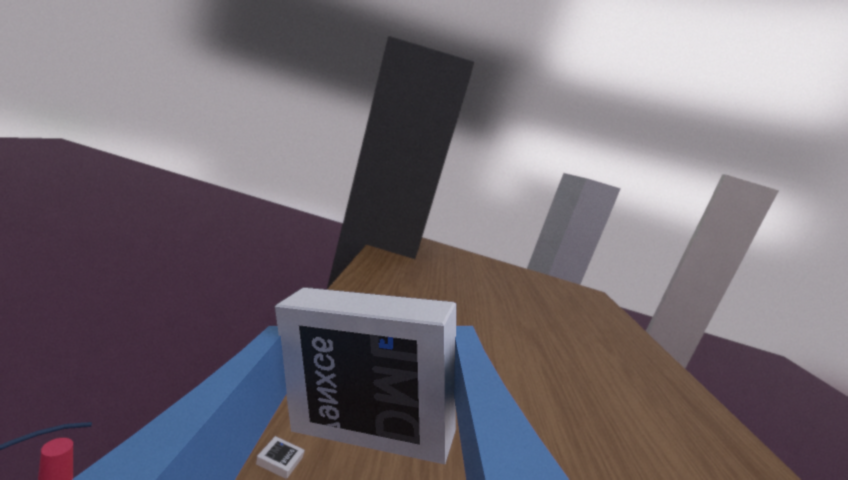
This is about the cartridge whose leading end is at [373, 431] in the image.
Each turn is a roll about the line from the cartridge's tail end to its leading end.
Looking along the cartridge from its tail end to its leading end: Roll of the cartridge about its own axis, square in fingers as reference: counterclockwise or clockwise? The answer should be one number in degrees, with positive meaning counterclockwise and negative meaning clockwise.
-17
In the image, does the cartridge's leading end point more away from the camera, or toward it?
away
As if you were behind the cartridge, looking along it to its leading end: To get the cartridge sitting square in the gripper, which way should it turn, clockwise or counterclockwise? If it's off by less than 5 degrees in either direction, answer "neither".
counterclockwise
